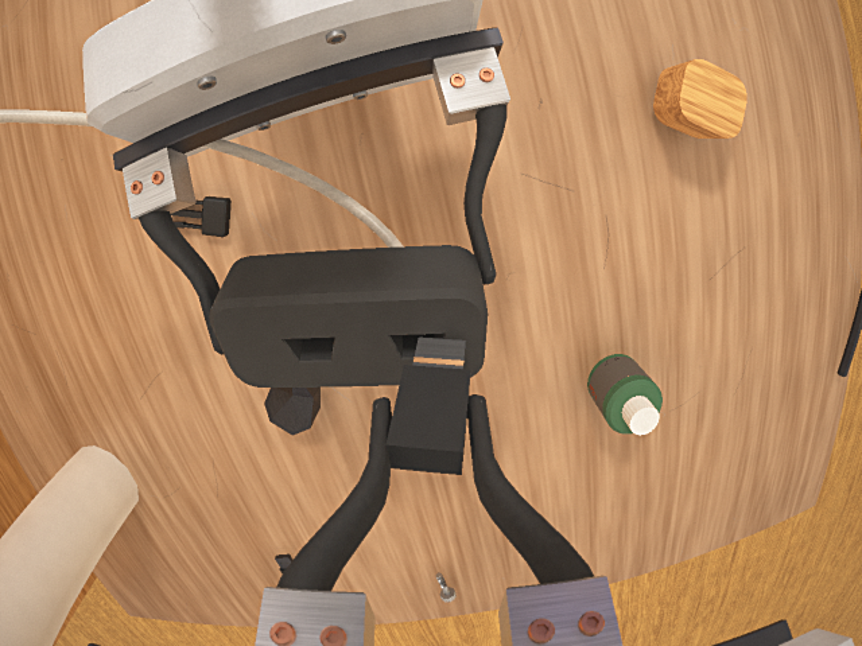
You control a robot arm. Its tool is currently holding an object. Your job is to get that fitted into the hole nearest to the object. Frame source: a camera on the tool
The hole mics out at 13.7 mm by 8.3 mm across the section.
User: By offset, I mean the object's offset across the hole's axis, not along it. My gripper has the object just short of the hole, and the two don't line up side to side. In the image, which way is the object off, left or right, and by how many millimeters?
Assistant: Right, 6.2 mm

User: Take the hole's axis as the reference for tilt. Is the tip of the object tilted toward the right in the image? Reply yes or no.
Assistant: yes

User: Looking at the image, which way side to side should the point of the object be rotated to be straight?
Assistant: Left
